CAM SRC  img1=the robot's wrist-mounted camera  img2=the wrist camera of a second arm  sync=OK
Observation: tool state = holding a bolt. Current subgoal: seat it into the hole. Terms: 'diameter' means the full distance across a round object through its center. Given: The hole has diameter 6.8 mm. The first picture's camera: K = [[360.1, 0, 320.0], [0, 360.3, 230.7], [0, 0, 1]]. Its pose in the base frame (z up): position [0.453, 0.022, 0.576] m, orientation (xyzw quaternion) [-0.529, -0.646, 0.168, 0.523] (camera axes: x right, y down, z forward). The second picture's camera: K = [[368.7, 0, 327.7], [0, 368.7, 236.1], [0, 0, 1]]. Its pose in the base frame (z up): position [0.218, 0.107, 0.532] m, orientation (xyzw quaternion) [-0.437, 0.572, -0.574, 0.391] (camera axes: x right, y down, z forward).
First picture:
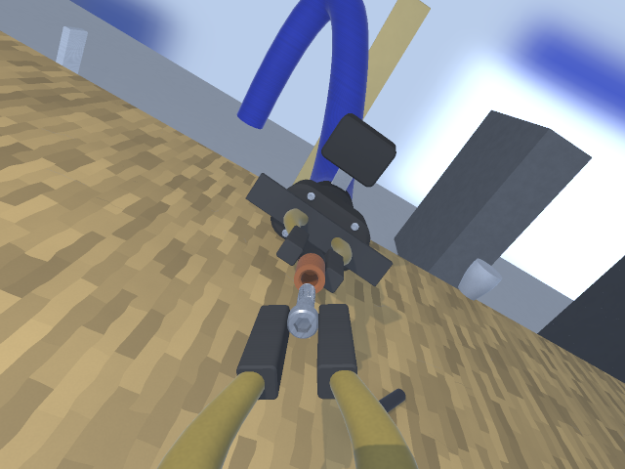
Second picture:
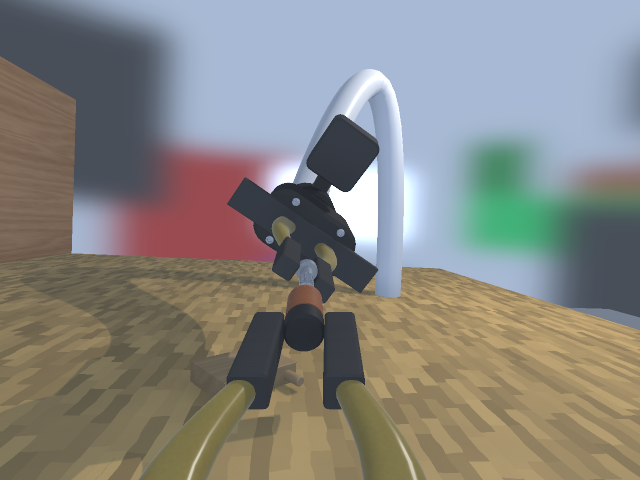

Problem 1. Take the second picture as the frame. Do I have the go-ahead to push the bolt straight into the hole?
Yes. It's lined up and straight, so push it straight in.
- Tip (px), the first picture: (307, 290)
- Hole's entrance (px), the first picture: (309, 280)
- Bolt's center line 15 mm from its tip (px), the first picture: (304, 309)
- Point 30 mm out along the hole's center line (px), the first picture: (305, 316)
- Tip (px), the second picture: (306, 289)
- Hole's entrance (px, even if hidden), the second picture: (304, 300)
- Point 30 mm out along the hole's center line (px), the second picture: (305, 272)
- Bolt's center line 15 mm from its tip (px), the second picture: (306, 276)
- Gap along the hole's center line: 10.8 mm
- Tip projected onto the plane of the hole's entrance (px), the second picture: (305, 300)
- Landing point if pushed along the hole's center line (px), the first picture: (308, 279)
